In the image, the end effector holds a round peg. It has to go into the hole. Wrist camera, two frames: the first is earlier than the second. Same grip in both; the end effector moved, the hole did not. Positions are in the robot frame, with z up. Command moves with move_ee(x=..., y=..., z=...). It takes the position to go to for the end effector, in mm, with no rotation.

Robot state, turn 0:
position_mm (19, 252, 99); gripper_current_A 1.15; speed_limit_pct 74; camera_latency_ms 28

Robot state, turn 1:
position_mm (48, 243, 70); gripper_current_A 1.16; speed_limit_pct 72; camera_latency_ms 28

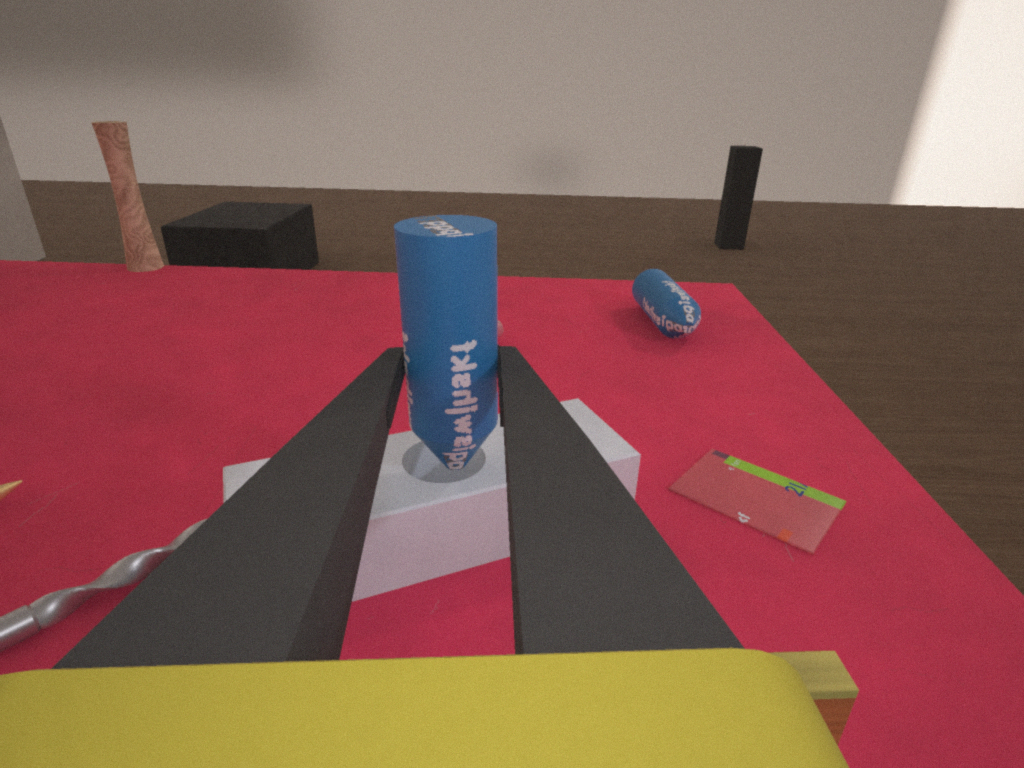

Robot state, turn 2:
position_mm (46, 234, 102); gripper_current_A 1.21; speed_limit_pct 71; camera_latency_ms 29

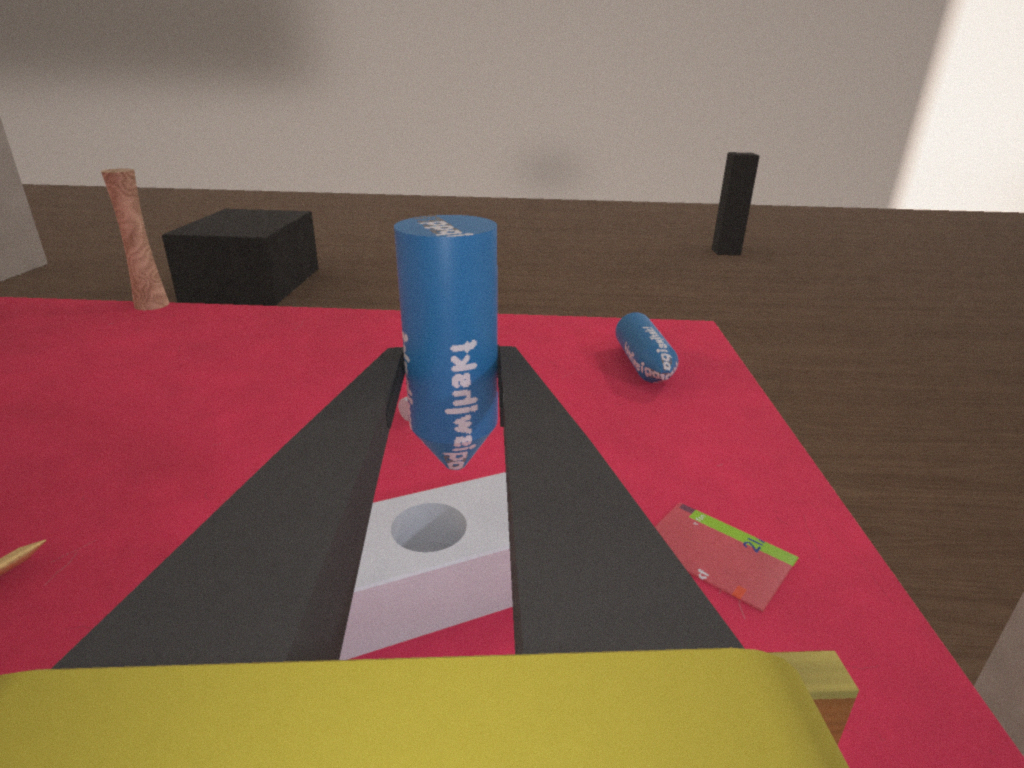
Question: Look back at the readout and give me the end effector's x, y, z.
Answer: (46, 234, 102)
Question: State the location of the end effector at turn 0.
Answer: (19, 252, 99)
